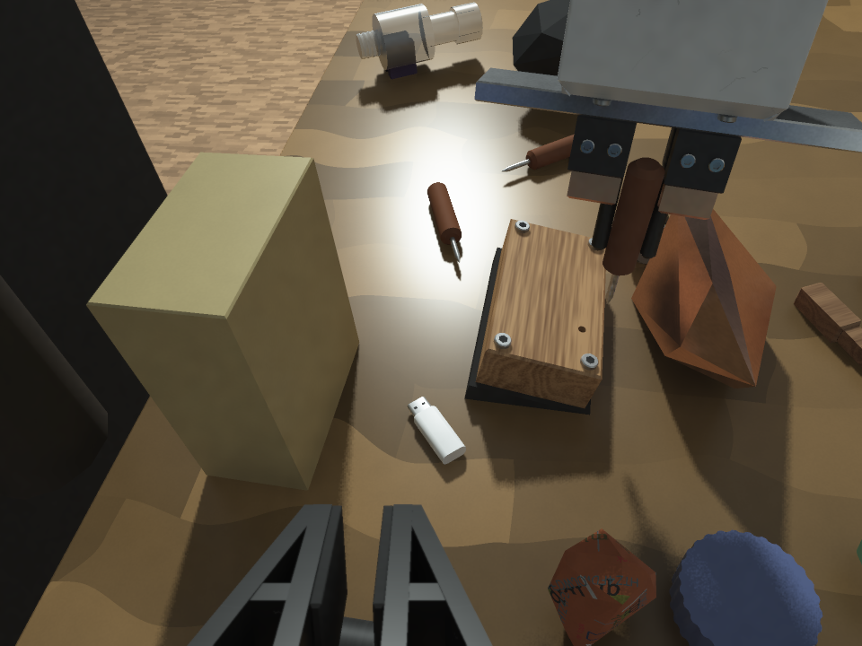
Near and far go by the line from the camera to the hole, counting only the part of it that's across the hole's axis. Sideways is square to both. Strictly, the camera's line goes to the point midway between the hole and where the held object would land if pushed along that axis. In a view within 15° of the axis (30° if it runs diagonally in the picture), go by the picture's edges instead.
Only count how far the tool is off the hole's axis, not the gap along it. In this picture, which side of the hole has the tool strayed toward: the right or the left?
It has strayed toward the right.
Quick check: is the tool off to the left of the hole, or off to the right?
It's off to the right.
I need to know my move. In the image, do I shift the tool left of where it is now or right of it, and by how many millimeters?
Left of it, 4.0 mm
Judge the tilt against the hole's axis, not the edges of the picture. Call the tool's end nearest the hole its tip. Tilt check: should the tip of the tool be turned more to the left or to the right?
left
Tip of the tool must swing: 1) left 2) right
1
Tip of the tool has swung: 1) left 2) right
2
